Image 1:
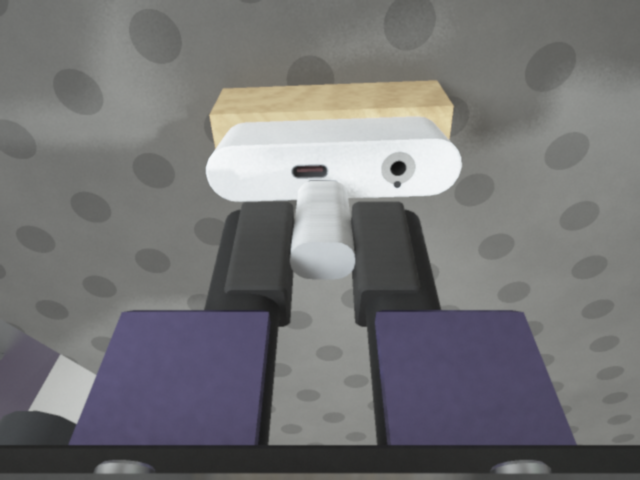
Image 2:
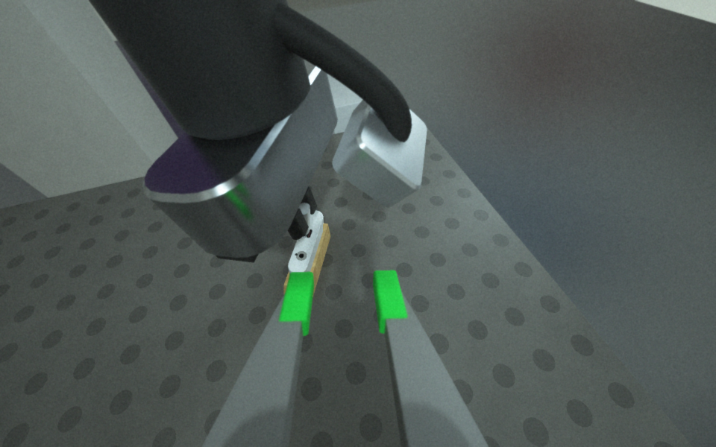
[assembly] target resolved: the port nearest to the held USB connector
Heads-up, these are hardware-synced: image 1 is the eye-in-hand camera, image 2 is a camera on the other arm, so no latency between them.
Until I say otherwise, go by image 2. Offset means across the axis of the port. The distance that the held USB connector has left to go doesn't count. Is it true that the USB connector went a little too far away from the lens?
No
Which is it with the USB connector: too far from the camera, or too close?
Too close to the camera, 2.3 mm.
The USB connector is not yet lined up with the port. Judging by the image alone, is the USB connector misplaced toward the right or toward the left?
Toward the left
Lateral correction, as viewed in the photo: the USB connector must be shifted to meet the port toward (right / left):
Right
